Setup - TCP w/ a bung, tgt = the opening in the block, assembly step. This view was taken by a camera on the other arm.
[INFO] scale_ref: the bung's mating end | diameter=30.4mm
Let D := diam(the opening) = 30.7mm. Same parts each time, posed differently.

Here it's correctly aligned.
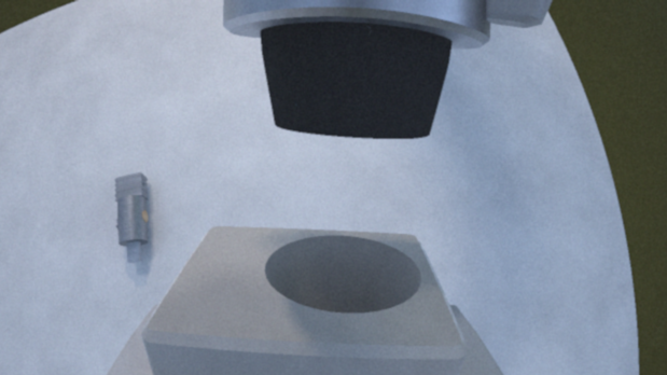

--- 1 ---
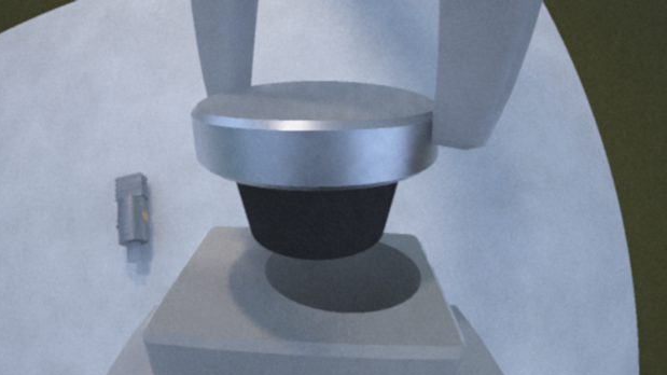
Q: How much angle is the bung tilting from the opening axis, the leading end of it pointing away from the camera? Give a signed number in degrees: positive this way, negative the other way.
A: 6

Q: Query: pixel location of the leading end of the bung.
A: (317, 223)

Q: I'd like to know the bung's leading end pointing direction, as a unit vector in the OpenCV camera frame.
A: [0.02, 0.82, 0.58]

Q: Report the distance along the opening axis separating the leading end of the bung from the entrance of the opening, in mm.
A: 7

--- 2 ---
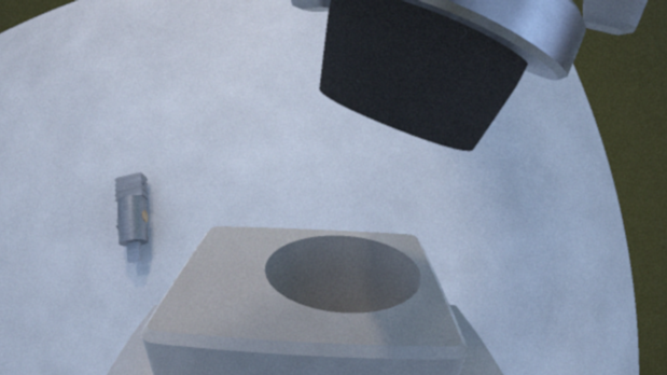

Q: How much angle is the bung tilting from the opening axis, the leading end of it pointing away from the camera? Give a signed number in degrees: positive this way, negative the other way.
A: 5

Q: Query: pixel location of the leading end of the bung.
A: (398, 113)

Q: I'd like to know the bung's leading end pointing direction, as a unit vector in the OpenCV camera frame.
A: [-0.27, 0.77, 0.58]

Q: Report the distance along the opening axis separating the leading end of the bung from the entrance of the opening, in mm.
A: 30
